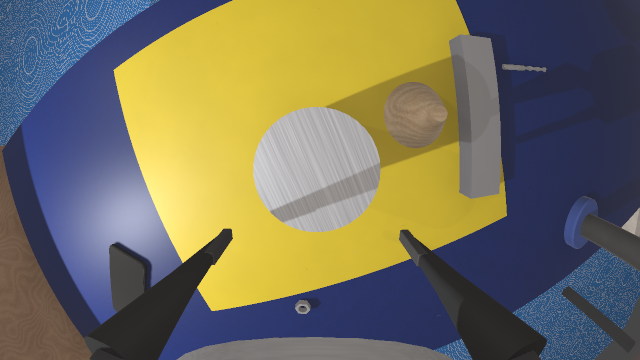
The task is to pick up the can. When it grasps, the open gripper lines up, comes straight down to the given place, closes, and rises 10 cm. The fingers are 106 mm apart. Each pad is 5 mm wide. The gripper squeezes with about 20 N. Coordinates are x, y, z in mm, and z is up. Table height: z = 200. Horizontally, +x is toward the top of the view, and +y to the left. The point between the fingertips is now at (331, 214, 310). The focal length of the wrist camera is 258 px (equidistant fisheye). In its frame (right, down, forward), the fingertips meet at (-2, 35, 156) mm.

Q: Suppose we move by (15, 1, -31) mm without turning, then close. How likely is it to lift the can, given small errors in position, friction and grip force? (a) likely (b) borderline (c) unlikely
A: b

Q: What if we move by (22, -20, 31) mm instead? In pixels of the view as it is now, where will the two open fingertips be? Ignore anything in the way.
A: (246, 220) and (455, 218)

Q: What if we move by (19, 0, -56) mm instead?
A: (251, 184) and (380, 184)
